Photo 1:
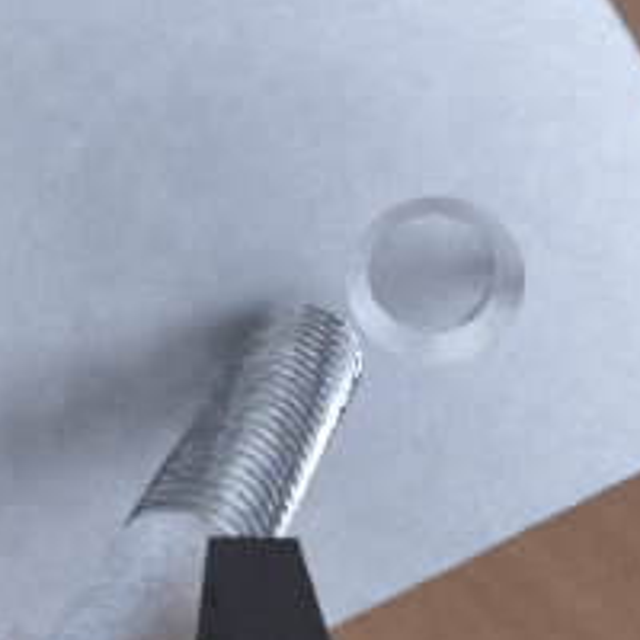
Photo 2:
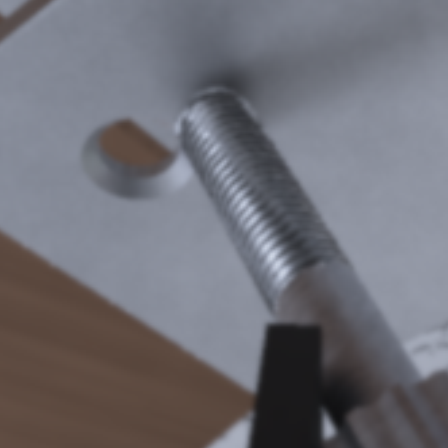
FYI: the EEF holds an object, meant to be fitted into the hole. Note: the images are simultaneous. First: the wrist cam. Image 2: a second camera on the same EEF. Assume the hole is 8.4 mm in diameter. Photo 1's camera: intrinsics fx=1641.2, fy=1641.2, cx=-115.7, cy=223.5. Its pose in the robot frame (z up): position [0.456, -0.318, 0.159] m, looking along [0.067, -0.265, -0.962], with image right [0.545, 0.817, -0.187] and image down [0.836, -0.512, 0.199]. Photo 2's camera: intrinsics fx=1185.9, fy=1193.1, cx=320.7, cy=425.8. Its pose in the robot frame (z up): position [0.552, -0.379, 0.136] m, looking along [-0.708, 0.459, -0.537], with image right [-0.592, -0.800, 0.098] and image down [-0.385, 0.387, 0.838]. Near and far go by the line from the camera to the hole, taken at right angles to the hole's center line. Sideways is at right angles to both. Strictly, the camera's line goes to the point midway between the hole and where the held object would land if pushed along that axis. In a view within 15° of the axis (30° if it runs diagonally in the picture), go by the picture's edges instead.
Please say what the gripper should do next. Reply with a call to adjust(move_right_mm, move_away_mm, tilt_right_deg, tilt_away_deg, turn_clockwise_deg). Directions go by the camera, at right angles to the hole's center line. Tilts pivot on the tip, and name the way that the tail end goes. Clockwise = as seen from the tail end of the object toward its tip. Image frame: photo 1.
adjust(9.6, -1.6, 19, -3, 0)
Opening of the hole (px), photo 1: [434, 280]
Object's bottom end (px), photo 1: [306, 353]
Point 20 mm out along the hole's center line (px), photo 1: [483, 363]
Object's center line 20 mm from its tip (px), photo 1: [225, 494]
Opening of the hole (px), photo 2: [138, 160]
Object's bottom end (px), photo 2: [212, 122]
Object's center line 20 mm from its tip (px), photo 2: [281, 238]
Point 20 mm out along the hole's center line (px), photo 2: [141, 314]
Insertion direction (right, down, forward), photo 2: [-0.10, -0.84, 0.54]
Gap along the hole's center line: 1.3 mm
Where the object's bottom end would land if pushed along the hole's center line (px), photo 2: [212, 112]
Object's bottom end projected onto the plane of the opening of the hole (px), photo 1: [305, 348]
